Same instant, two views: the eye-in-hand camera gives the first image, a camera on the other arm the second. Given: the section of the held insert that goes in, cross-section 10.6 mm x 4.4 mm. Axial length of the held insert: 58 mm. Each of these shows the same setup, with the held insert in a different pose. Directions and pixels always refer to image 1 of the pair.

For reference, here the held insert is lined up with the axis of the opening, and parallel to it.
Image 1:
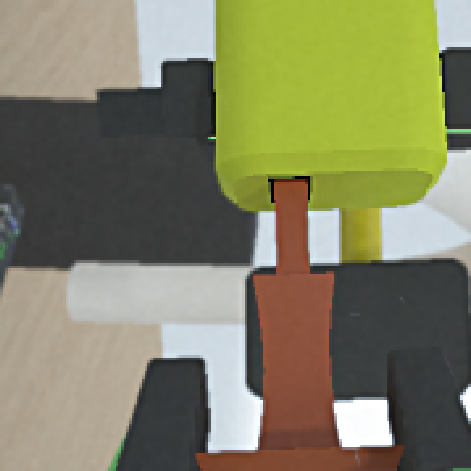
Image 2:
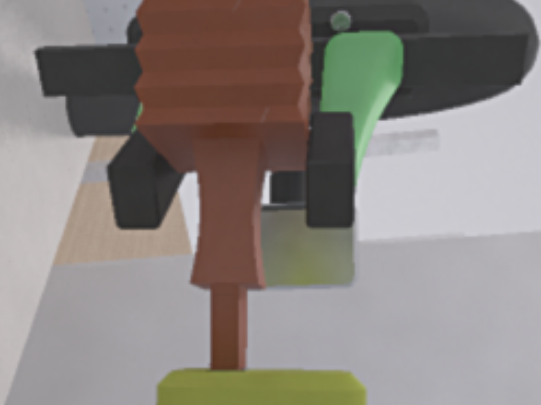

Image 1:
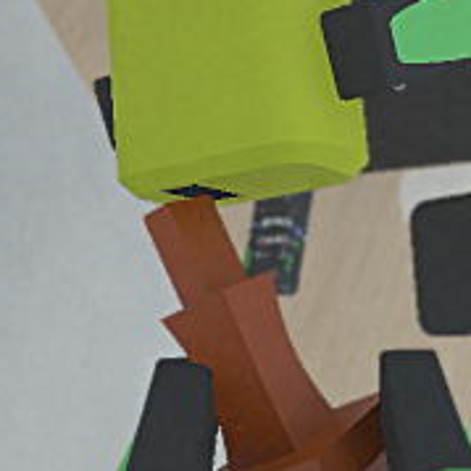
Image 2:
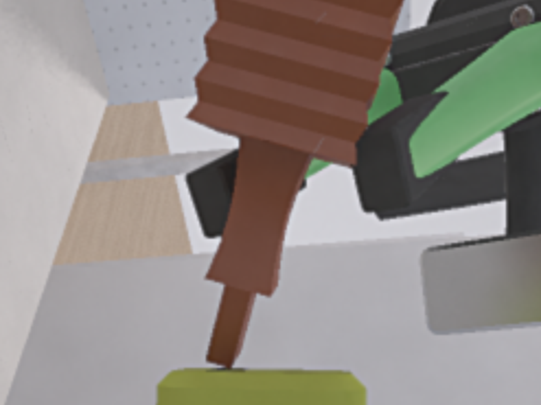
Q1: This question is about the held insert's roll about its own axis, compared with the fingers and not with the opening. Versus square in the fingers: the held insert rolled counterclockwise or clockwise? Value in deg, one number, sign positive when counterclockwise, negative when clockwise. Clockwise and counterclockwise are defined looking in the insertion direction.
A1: 28.2
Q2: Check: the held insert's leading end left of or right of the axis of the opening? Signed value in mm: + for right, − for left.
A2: -3.5
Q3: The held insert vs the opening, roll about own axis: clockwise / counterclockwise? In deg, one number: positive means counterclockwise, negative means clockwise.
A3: 1.1
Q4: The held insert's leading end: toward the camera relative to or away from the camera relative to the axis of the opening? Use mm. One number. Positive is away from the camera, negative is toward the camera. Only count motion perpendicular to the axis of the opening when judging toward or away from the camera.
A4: -2.4
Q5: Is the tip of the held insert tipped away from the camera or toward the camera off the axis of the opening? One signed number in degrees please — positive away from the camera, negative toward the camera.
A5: -1.4
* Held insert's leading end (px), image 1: [177, 205]
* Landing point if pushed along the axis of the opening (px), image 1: [176, 191]

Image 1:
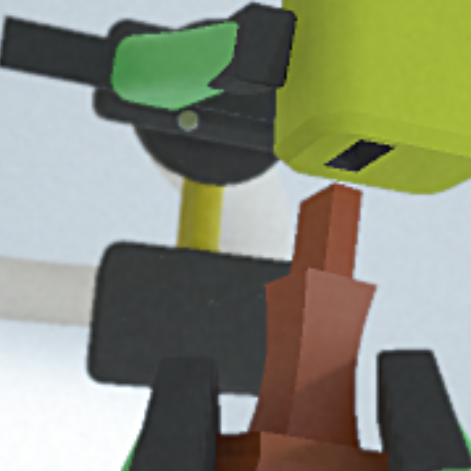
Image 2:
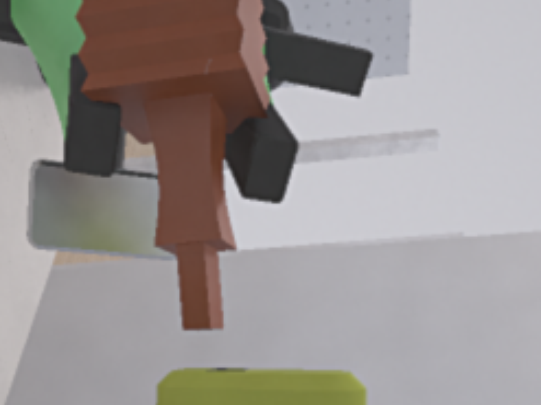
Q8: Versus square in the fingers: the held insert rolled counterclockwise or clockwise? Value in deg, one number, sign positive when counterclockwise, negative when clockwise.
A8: -26.5
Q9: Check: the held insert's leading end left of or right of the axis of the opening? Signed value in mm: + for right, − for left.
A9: -3.8
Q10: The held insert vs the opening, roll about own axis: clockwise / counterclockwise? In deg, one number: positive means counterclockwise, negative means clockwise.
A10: -2.5
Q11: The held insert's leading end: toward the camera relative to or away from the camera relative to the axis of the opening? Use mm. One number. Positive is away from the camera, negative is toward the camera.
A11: -1.1
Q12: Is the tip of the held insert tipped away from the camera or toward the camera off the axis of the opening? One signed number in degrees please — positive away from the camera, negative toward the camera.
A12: 2.2
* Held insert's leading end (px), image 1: [330, 195]
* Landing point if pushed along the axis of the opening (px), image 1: [331, 153]

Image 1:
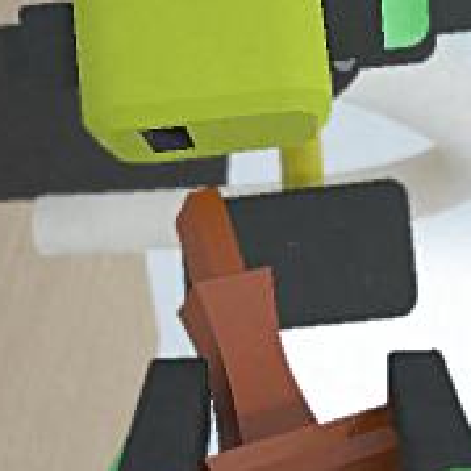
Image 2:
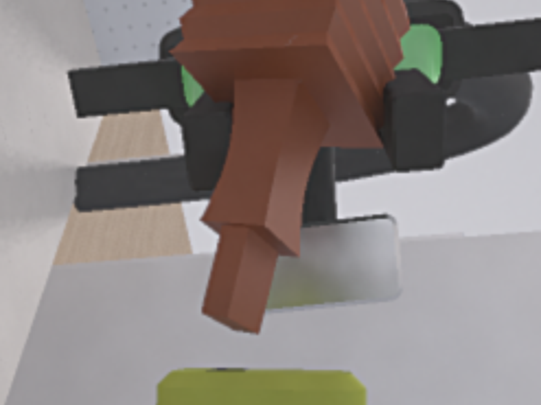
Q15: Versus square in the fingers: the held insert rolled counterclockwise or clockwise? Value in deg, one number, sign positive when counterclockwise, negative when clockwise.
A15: -18.6
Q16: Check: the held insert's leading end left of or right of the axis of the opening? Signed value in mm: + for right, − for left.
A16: 2.6
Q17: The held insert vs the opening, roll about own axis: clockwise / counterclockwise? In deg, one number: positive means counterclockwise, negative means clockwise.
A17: -20.0
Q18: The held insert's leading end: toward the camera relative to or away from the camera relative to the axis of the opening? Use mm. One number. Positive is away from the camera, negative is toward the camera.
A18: 9.6
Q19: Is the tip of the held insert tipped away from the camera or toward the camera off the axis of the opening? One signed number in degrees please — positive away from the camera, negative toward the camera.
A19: 10.3
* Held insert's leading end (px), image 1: [195, 204]
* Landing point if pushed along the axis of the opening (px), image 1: [190, 155]

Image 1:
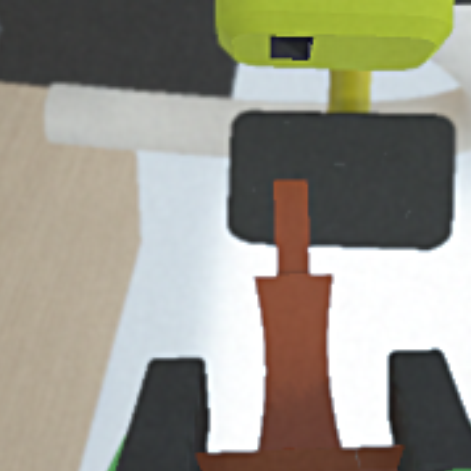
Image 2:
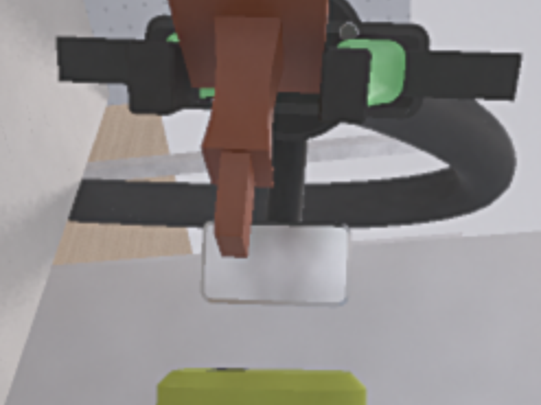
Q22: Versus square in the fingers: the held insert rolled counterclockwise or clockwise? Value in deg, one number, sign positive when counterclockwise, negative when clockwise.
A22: 0.0
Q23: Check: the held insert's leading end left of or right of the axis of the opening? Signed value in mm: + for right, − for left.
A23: 0.5
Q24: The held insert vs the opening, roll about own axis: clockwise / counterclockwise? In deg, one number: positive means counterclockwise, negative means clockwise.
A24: 2.0
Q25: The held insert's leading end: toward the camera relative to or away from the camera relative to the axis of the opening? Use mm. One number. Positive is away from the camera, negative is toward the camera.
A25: 3.2
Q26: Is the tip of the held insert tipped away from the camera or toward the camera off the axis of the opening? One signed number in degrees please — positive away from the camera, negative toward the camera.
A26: 11.3
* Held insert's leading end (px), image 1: [290, 191]
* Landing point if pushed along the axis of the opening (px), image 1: [293, 54]

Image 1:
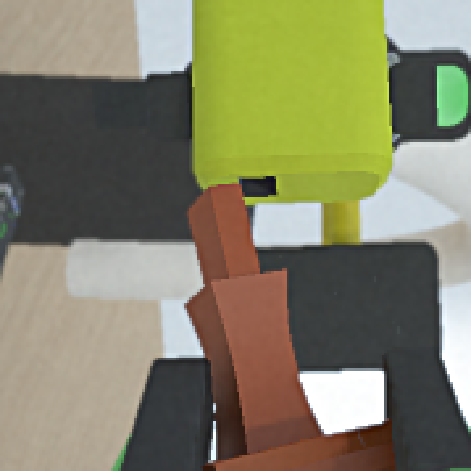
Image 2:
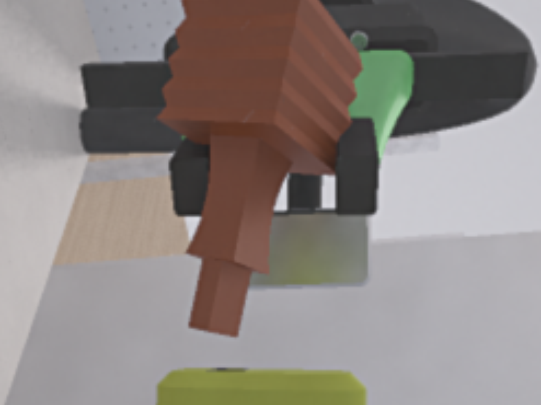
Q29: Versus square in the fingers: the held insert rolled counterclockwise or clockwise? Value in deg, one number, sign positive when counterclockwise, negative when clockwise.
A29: -22.7
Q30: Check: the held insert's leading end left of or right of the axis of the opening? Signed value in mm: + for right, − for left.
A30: -6.7
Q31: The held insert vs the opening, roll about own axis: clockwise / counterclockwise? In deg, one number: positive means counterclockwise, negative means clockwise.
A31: -22.8
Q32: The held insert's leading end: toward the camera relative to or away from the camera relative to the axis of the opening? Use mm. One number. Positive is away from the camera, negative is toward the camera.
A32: -17.6
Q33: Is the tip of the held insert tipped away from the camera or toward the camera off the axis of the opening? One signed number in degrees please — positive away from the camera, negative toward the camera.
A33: 1.5
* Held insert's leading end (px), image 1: [212, 196]
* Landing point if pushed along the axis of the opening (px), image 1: [212, 154]
